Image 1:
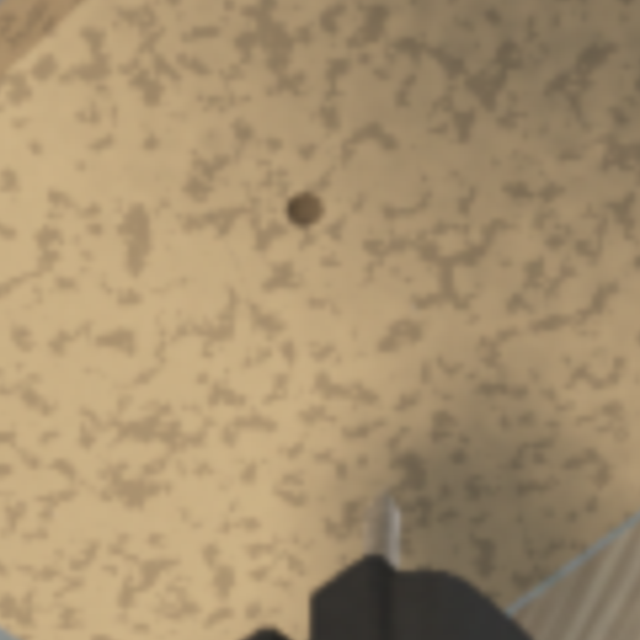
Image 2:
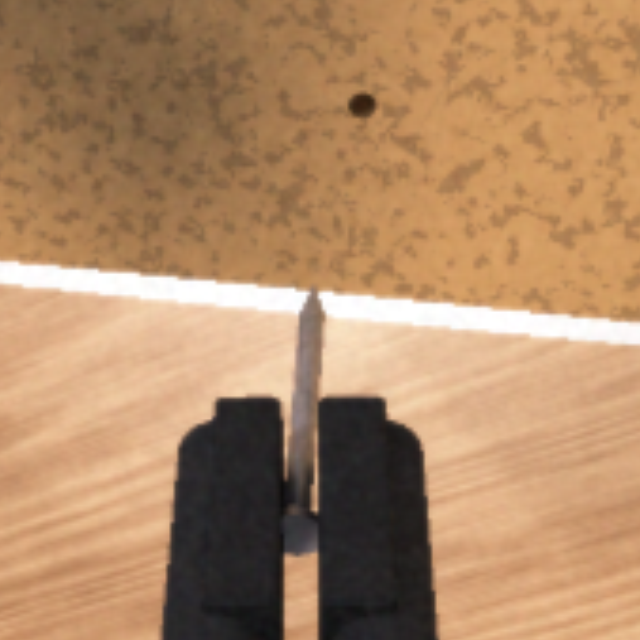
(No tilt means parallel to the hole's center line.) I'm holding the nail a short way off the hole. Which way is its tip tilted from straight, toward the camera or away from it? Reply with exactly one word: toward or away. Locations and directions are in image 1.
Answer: away
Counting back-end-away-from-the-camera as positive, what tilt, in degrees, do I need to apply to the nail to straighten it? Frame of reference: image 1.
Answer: 8 degrees
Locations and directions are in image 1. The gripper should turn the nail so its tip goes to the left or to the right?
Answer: So the tip goes to the left.
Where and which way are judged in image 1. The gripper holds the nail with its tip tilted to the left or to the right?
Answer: The tip is tilted to the right.
